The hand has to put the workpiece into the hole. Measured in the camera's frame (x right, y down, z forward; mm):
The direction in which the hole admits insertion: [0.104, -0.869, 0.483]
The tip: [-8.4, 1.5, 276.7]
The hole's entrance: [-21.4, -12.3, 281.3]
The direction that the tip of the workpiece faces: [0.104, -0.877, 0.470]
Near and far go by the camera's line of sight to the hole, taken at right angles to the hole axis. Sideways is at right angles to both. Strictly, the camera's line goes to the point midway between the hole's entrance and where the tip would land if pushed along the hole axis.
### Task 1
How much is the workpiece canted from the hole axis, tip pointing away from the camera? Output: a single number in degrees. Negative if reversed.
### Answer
-1

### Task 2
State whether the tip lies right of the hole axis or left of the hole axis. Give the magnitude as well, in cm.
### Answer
Right, 1.46 cm

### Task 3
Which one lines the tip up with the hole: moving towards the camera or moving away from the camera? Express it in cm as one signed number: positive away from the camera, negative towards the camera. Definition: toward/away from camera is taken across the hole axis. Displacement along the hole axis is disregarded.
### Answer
-0.09

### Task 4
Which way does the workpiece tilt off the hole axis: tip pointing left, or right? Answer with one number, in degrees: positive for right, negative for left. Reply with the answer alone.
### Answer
0
